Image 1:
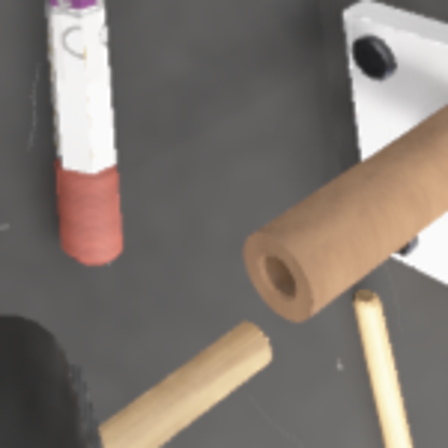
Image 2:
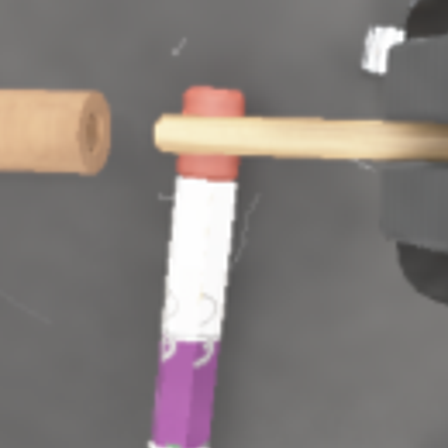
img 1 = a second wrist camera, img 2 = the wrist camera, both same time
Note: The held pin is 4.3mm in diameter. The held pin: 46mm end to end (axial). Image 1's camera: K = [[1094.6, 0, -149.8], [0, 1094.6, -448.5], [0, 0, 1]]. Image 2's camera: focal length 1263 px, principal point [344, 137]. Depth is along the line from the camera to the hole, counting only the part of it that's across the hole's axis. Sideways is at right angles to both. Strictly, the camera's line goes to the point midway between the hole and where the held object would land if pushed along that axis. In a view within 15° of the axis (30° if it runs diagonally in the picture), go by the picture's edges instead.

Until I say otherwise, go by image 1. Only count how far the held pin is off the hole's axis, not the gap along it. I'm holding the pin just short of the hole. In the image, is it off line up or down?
down

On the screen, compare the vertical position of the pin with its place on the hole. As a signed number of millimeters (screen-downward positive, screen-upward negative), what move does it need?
-4 mm

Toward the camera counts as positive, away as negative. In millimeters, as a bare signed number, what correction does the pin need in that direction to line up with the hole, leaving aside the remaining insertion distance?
-3

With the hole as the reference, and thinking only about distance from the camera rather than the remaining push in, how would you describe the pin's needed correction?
Further from the camera

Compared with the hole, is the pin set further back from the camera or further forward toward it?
Further forward
